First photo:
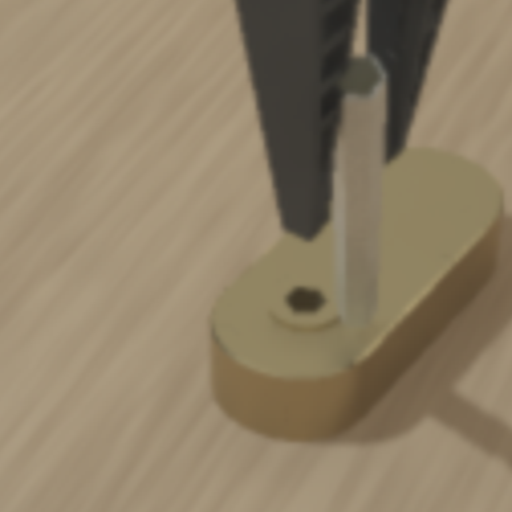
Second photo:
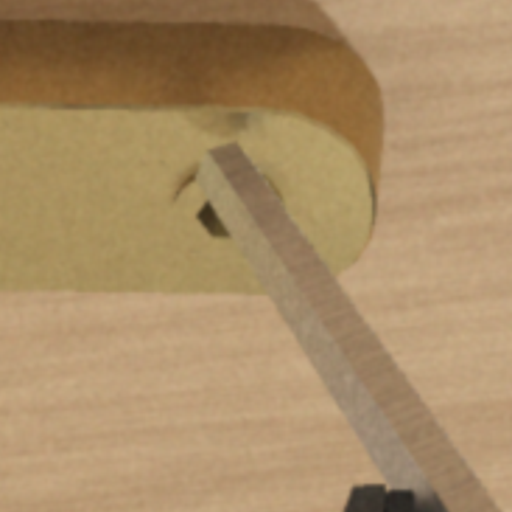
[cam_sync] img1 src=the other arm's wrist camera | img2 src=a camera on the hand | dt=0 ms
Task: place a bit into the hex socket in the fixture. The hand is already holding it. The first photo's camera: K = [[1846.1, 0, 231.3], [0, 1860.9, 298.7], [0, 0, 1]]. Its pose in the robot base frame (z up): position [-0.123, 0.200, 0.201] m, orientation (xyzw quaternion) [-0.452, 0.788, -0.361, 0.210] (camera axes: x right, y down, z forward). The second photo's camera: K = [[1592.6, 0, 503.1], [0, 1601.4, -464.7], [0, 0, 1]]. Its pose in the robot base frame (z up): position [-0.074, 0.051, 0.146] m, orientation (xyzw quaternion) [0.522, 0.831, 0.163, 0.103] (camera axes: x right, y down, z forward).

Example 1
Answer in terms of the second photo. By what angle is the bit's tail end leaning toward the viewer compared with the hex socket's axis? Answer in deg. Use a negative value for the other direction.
21.6
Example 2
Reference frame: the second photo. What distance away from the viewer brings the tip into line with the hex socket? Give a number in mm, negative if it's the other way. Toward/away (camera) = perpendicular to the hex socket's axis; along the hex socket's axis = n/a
9.3
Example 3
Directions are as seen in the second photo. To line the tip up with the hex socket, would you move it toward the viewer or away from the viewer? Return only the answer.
away
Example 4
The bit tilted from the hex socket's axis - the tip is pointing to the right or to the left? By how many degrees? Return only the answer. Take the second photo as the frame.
23.2° left
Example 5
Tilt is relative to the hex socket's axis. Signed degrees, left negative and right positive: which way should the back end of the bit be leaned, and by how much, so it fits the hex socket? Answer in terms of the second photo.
-23.2°
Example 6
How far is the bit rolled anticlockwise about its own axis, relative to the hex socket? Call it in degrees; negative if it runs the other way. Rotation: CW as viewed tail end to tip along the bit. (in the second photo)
1.2
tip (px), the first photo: (356, 311)
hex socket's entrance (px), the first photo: (305, 300)
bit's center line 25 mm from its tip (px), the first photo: (357, 255)
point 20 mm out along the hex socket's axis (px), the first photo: (308, 196)
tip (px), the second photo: (222, 168)
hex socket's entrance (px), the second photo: (227, 216)
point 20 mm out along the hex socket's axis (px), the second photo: (194, 379)
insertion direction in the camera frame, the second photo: [0.00, -0.38, 0.93]
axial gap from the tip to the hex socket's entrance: 2.8 mm
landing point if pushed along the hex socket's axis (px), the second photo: (227, 148)
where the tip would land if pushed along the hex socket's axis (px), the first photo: (356, 324)
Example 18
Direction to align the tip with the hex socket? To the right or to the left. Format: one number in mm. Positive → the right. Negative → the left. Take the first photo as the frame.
-7.8
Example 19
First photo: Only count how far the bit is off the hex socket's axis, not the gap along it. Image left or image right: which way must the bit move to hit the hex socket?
Image left
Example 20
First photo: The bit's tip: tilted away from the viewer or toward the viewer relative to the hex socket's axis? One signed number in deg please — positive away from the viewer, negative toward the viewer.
31.3
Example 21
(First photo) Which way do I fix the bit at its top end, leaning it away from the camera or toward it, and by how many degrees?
Away from the camera, 31.3°
